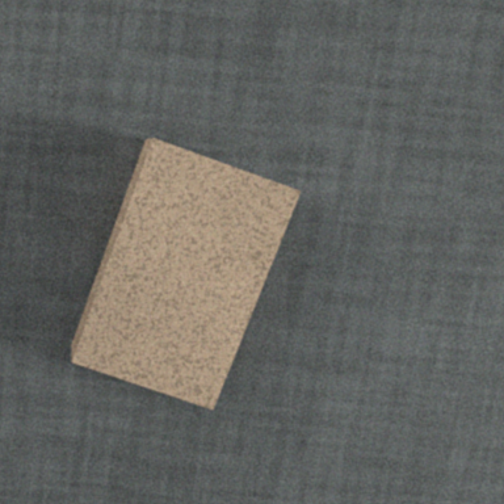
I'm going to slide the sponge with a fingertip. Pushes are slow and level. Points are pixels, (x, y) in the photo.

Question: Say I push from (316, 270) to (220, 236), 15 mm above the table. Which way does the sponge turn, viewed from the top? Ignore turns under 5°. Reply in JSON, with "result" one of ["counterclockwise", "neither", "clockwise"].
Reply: {"result": "counterclockwise"}
